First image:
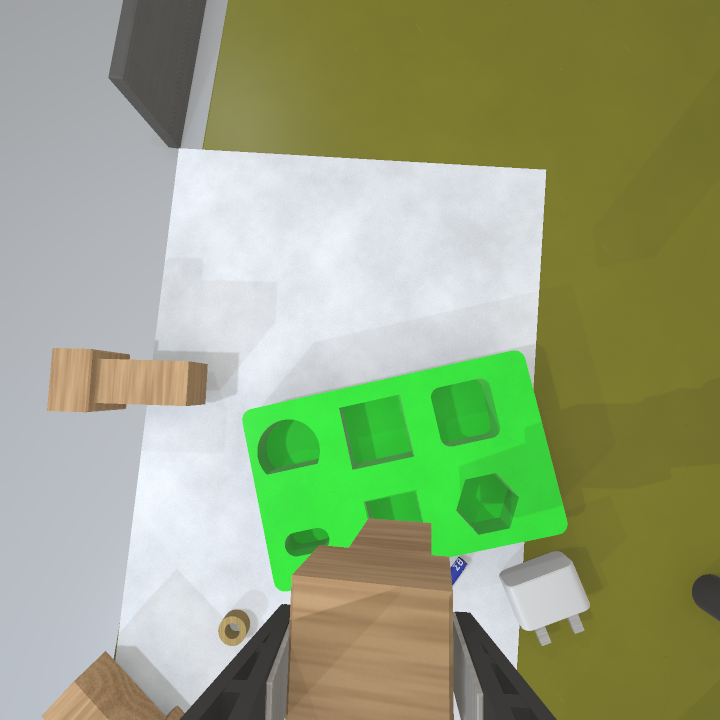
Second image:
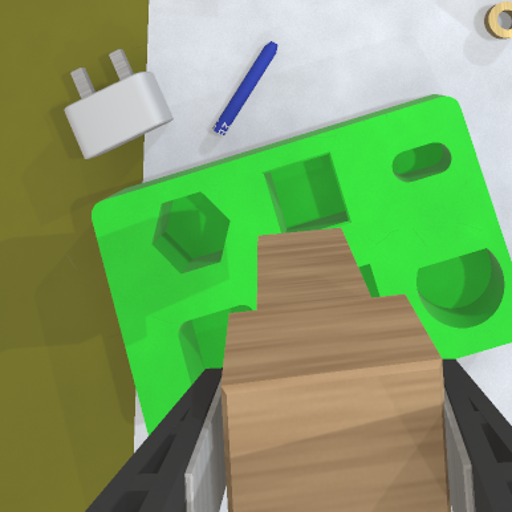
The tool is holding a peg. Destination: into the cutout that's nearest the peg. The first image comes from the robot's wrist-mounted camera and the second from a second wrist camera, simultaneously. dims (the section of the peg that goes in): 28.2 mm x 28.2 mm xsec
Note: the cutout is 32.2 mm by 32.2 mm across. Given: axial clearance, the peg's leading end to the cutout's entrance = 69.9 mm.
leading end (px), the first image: [399, 553]
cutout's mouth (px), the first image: [396, 523]
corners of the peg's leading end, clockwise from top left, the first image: [368, 518], [431, 523], [431, 591], [366, 584]
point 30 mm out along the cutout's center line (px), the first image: [399, 541]
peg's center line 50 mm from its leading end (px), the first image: [385, 605]
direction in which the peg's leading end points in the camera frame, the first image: [0.18, 0.15, 0.97]
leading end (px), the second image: [302, 273]
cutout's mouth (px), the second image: [305, 197]
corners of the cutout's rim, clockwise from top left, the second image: [263, 174], [328, 154], [348, 221], [283, 241]
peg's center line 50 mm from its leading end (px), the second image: [318, 363]
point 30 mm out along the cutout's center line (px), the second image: [301, 214]
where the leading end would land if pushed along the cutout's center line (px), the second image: [311, 217]
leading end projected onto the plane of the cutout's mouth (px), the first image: [393, 507]
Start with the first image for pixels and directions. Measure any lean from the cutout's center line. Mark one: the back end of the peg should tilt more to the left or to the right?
right
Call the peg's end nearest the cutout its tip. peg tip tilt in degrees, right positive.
7
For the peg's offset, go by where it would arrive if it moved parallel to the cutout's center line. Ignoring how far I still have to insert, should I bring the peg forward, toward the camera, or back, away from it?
I should bring it back.
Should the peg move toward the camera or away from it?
away
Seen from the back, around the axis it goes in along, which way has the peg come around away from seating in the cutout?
Clockwise
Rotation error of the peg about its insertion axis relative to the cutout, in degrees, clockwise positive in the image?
+14
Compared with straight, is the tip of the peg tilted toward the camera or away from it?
The tip is tilted 5° away from the camera.
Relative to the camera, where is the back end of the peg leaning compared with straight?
Toward the camera
